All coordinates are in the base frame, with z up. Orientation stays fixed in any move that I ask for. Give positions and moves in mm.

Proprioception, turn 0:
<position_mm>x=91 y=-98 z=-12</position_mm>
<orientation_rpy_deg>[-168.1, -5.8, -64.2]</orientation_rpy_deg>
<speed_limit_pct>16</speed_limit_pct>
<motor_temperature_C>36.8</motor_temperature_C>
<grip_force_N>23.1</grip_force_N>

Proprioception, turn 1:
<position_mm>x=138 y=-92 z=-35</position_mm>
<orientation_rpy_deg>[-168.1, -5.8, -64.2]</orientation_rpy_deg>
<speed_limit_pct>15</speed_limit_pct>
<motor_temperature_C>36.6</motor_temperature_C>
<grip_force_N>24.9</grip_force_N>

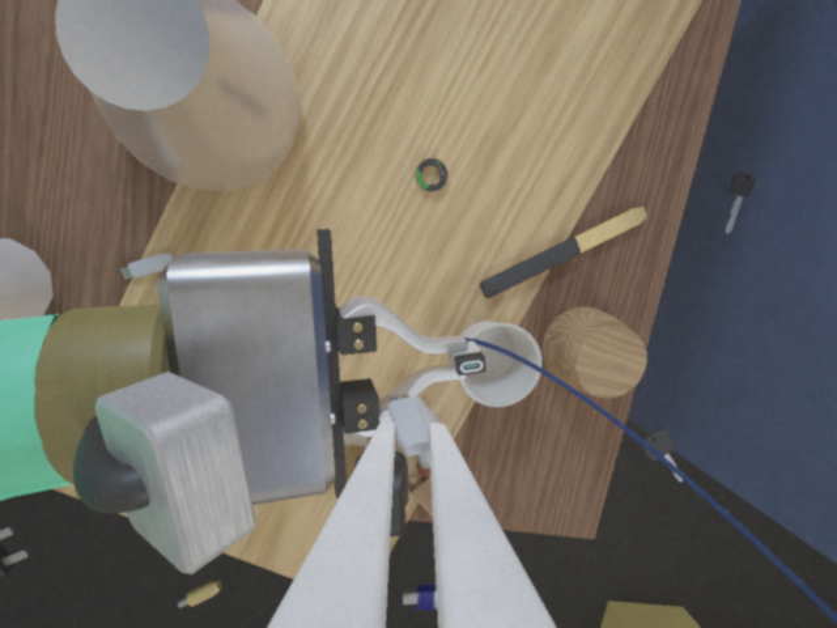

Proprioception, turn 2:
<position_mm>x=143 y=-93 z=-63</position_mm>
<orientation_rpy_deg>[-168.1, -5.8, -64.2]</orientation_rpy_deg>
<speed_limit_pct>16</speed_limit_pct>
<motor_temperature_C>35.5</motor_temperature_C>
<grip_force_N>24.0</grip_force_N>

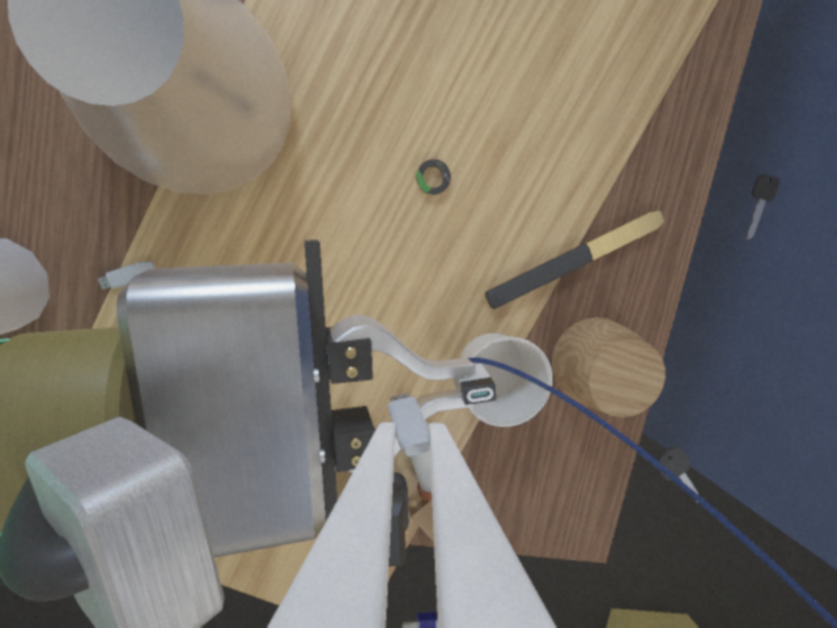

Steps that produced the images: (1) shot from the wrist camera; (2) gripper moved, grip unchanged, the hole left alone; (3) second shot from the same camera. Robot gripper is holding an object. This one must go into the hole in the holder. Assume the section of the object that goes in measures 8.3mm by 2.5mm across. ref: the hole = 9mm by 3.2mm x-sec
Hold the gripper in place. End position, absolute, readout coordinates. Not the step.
x=143 y=-93 z=-63

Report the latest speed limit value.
16%
